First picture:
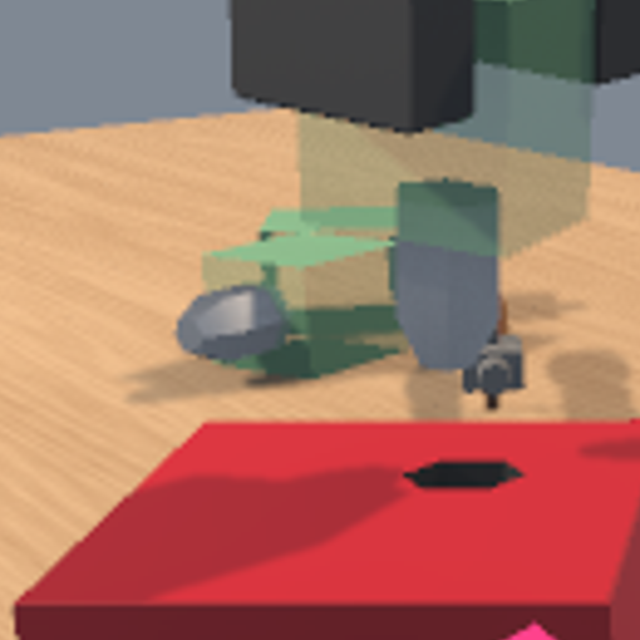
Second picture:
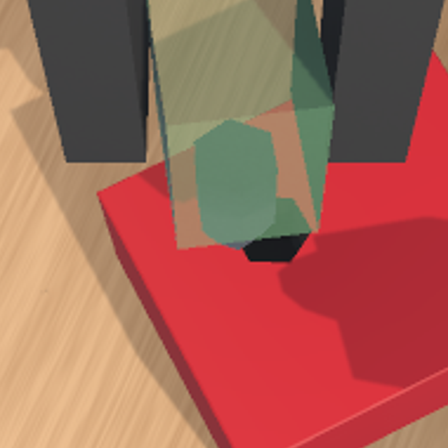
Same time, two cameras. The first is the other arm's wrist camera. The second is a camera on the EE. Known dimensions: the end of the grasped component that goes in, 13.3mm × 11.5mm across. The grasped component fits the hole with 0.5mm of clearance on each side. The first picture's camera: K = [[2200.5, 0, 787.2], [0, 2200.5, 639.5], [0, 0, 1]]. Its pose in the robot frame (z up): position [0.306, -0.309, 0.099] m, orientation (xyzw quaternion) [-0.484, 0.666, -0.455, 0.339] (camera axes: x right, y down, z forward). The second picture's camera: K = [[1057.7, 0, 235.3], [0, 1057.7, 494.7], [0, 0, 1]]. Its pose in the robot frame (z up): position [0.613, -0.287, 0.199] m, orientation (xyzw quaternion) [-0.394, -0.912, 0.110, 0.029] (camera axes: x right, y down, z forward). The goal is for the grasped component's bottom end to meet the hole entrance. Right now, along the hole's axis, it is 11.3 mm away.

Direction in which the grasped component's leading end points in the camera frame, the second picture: [0.00, 0.33, 0.94]
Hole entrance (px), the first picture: [464, 474]
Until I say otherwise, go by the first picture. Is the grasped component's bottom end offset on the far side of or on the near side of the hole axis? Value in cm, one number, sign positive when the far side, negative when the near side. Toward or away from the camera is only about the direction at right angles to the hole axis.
0.85
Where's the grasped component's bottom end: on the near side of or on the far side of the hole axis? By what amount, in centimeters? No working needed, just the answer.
Far side, 0.85 cm
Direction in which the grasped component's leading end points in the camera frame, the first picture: [-0.07, 0.90, 0.43]
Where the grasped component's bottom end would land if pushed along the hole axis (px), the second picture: [237, 262]
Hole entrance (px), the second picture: [271, 229]
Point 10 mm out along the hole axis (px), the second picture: [271, 201]
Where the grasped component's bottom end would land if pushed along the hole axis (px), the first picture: [452, 455]
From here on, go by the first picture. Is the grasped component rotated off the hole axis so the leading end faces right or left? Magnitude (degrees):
Left, 4°
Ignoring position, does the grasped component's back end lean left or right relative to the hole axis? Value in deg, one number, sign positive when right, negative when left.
4
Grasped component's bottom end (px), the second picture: [235, 231]
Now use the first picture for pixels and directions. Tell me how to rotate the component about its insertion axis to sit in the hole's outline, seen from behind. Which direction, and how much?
Counterclockwise, 19 degrees
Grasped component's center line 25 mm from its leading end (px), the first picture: [447, 148]
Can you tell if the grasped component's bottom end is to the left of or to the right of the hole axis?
Left
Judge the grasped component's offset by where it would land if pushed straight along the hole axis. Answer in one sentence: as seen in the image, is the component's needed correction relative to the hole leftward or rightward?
Its needed correction is rightward.
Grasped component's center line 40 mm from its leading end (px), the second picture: [235, 56]
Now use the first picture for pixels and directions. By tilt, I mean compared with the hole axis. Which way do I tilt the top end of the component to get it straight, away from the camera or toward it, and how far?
Away from the camera, 5 degrees
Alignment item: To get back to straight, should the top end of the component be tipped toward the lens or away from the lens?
The top end should be tipped 5° away from the lens.
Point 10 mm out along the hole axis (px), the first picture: [458, 390]
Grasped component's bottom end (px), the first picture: [446, 361]
